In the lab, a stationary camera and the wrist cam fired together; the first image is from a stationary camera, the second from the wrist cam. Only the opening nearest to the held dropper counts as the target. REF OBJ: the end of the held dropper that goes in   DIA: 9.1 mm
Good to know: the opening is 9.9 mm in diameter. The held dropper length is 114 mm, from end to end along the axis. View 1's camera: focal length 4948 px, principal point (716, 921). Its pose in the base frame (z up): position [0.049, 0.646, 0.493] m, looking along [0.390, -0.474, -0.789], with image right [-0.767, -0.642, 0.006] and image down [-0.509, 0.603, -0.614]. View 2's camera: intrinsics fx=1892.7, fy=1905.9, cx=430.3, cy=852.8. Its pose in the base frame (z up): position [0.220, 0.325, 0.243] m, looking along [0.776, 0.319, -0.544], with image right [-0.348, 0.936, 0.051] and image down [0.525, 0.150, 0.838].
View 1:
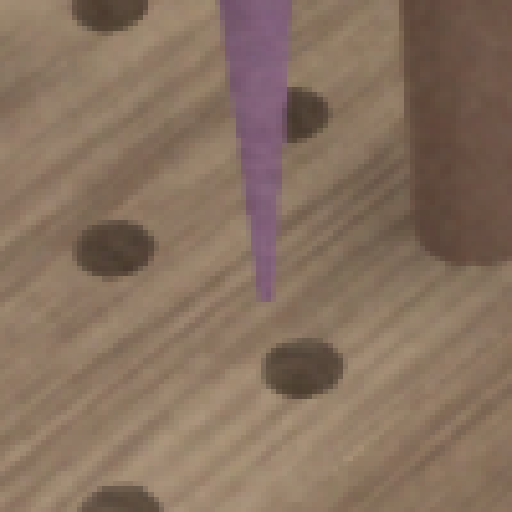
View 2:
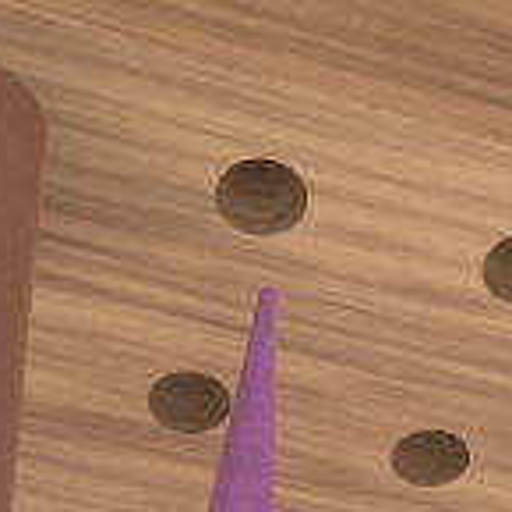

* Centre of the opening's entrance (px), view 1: (302, 368)
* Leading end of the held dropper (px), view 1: (266, 297)
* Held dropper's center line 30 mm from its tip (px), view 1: (258, 90)
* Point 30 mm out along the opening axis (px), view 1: (286, 181)
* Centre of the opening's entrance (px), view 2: (261, 198)
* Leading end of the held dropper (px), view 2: (267, 293)
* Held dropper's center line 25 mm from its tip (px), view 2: (246, 467)
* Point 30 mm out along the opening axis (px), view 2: (262, 398)
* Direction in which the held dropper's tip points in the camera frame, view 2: [0.04, -0.84, 0.55]
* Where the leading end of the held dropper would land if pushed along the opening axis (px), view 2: (267, 226)
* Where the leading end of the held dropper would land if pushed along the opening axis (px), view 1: (272, 363)

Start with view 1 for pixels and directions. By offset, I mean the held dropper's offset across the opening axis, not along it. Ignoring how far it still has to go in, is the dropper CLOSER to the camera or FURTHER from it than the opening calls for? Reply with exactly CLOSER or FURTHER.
FURTHER

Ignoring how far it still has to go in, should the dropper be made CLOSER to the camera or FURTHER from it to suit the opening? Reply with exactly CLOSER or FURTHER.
CLOSER

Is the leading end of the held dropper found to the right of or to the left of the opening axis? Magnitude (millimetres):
Left, 3 mm

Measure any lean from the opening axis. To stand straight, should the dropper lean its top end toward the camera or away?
toward

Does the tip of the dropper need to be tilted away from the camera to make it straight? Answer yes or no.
yes

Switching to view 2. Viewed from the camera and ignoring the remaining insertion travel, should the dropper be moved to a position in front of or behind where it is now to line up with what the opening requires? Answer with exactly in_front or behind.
in_front

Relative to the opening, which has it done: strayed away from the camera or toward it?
away
